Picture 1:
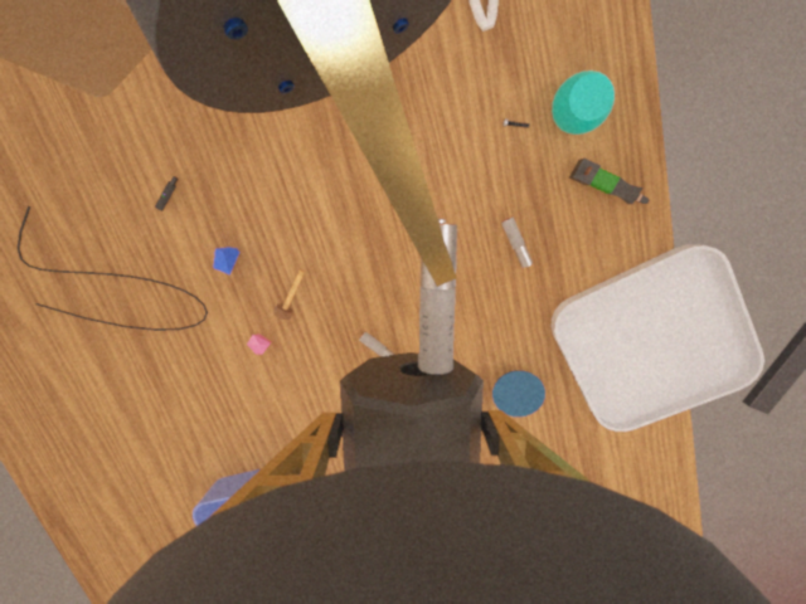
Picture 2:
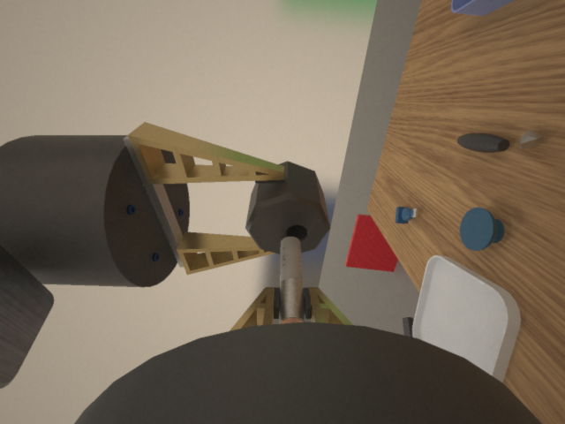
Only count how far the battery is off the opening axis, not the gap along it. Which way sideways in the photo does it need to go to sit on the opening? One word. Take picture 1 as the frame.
left
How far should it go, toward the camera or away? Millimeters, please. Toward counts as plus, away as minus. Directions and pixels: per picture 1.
-3 mm
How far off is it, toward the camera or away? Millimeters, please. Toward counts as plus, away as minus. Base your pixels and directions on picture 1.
+3 mm
